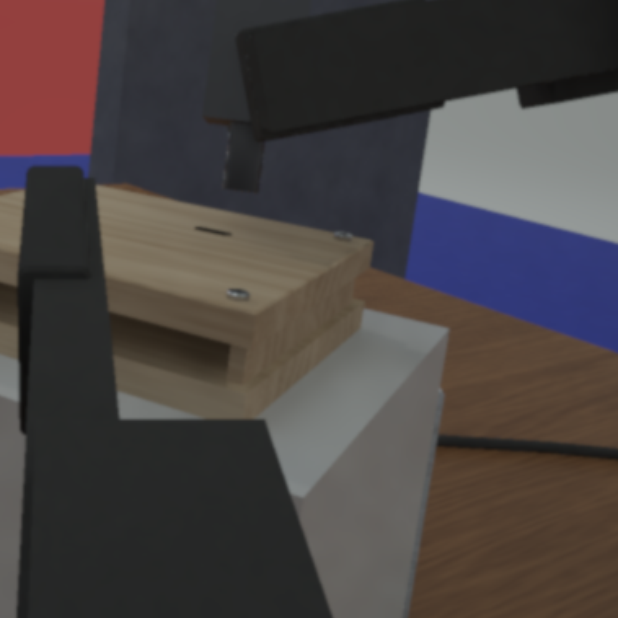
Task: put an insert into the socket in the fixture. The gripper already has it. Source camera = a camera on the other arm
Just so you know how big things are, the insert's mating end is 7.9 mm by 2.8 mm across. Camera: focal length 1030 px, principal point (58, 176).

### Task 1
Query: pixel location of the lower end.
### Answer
(240, 190)
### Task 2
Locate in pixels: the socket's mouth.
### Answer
(213, 231)
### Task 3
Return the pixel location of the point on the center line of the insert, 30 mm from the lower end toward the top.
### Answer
(258, 53)
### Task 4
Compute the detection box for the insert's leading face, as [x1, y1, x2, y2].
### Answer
[222, 188, 258, 193]
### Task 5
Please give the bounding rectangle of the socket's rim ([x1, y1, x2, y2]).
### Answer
[193, 226, 232, 235]
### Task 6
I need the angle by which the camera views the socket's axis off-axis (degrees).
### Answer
77°
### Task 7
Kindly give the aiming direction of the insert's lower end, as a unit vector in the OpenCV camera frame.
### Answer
[-0.13, 0.99, -0.01]
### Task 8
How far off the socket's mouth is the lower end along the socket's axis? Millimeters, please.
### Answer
10.2 mm
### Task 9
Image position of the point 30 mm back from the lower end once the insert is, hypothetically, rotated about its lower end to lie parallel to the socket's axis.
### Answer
(257, 52)
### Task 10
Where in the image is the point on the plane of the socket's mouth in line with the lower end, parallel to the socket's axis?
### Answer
(235, 236)
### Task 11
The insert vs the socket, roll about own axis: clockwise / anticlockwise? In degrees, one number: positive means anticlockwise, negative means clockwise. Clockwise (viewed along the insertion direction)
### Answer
18
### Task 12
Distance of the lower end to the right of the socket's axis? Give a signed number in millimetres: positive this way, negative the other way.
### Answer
4.8
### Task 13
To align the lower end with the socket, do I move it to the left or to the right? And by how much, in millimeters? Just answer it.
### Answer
Left, 4.8 mm
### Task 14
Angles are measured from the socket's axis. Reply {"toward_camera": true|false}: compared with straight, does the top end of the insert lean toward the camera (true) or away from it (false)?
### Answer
{"toward_camera": false}
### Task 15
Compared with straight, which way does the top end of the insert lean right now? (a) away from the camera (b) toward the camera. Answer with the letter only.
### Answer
a
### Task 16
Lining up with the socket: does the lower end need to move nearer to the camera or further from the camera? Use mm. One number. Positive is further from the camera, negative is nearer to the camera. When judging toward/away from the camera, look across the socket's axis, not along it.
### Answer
2.4
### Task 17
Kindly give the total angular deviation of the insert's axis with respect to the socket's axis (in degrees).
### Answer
11°
